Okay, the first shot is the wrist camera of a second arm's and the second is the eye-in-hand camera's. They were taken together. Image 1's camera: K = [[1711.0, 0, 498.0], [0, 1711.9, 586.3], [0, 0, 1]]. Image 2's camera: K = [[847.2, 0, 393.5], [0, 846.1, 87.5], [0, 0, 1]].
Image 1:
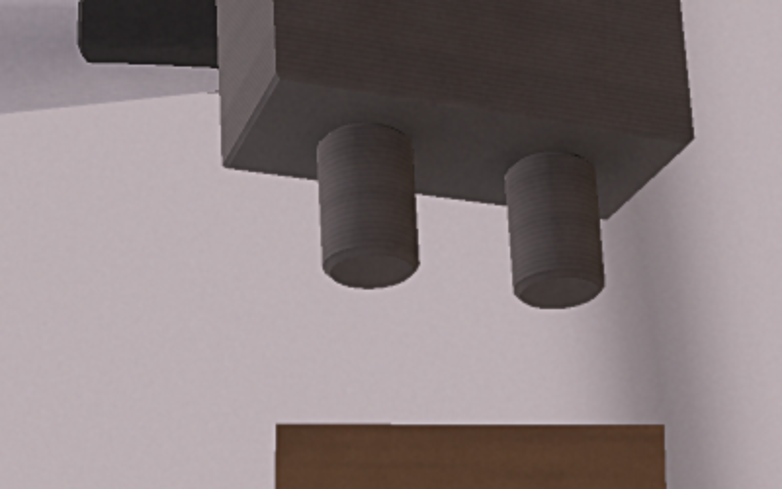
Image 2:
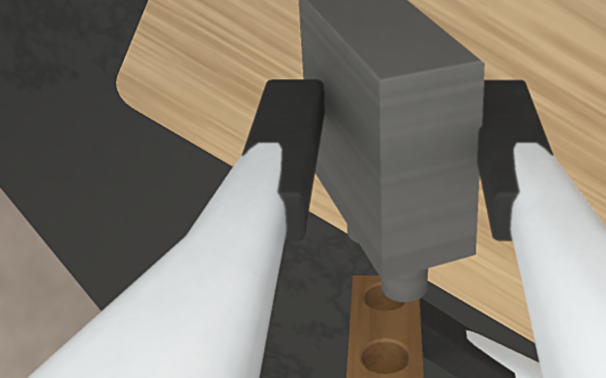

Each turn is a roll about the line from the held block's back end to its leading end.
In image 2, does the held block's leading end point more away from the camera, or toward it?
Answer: away
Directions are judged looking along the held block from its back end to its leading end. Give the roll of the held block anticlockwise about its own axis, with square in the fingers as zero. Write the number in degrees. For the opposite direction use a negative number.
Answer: 22
